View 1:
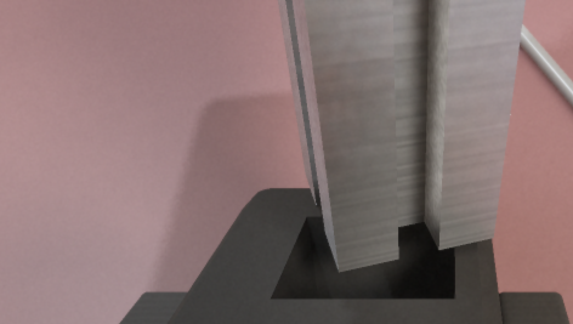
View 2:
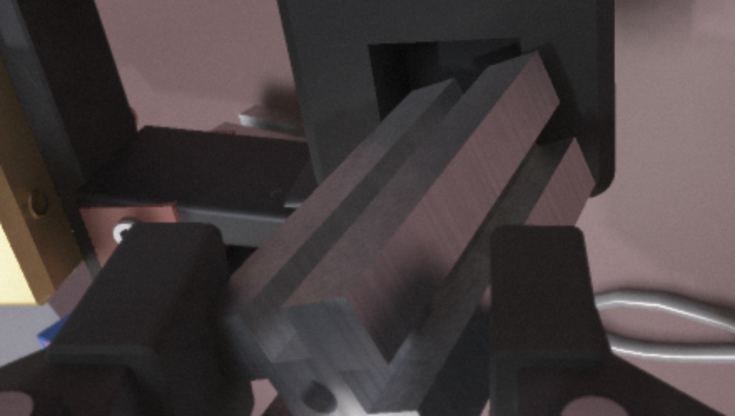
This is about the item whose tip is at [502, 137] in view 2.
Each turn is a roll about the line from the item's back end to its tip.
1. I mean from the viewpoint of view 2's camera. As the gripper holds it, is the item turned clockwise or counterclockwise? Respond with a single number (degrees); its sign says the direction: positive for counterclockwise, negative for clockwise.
27
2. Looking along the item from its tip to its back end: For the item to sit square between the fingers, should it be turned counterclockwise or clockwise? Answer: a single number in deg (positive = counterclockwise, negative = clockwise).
27
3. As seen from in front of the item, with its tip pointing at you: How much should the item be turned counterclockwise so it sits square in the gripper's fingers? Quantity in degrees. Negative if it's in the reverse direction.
27
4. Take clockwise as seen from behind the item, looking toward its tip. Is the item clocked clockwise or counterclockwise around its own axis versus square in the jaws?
counterclockwise
